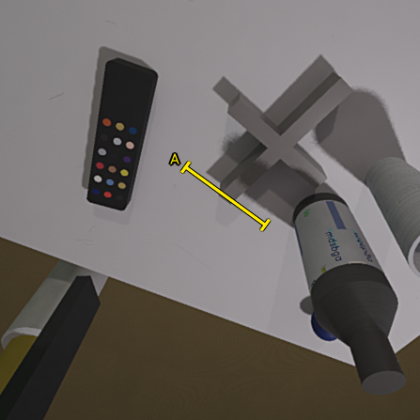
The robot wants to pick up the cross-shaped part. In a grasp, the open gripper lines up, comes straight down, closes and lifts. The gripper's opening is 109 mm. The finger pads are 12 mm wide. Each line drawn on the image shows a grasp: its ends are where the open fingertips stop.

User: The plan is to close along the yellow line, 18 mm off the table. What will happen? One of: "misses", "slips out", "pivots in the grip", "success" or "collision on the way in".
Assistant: success
